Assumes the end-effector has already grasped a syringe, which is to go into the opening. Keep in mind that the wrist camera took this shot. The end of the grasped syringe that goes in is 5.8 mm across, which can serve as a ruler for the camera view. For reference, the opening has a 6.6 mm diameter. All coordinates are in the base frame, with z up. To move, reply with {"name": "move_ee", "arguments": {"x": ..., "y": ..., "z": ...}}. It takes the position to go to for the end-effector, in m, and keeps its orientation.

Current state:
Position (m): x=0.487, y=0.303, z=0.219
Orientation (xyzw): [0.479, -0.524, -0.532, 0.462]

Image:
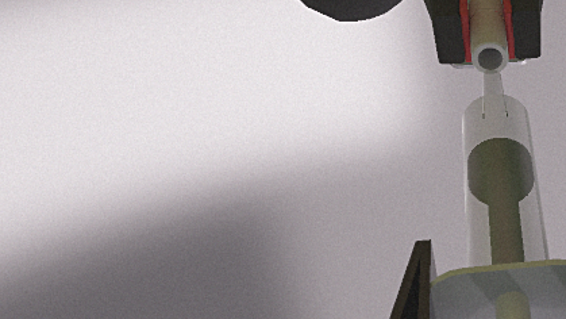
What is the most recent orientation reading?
[0.479, -0.524, -0.532, 0.462]
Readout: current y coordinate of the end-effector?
0.303
